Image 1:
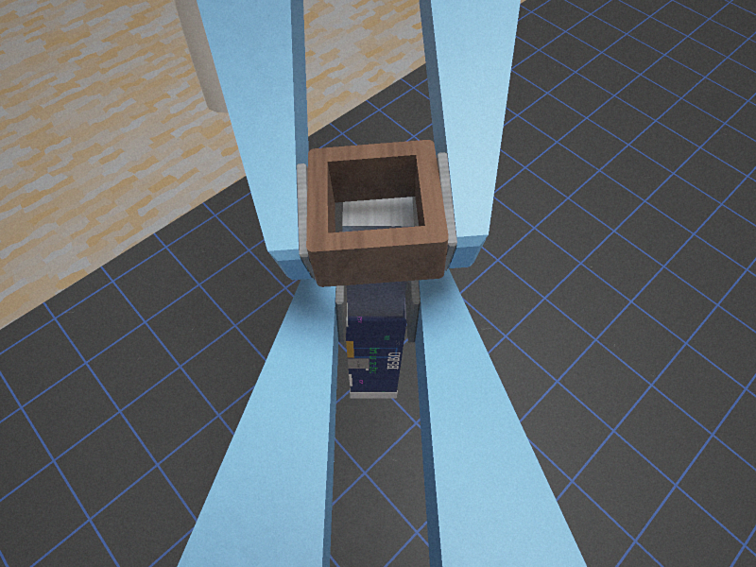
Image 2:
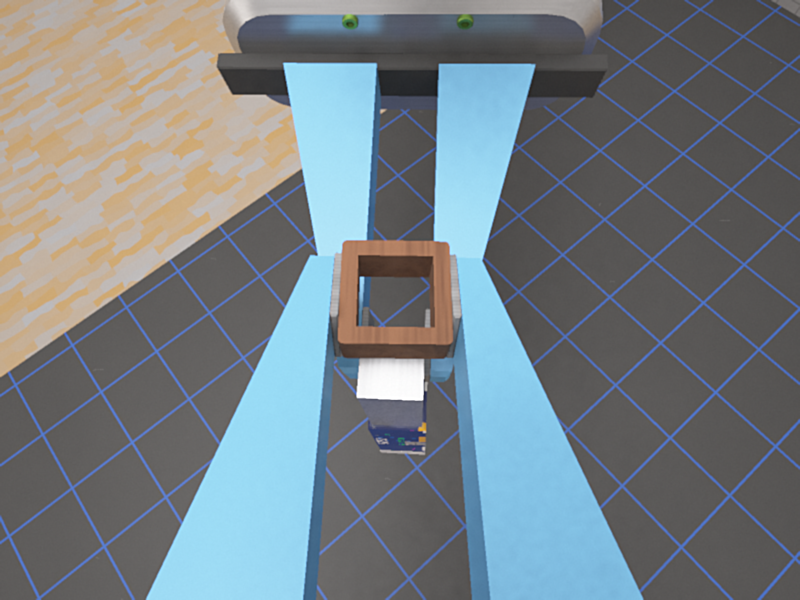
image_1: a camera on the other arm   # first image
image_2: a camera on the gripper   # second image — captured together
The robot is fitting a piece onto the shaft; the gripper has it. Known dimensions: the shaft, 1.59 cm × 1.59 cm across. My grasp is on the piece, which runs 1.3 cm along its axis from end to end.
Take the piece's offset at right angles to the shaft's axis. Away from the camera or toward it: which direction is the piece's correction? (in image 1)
Away from the camera.
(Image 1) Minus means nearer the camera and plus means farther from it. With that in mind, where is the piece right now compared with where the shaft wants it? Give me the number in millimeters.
-13 mm
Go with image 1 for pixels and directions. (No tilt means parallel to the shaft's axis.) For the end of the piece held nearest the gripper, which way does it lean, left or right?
left
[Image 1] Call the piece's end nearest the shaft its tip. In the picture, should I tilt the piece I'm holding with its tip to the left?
Yes
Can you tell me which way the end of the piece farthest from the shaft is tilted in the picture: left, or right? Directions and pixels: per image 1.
Left
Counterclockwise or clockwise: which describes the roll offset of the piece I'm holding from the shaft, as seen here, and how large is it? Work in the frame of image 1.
Counterclockwise, 3°.
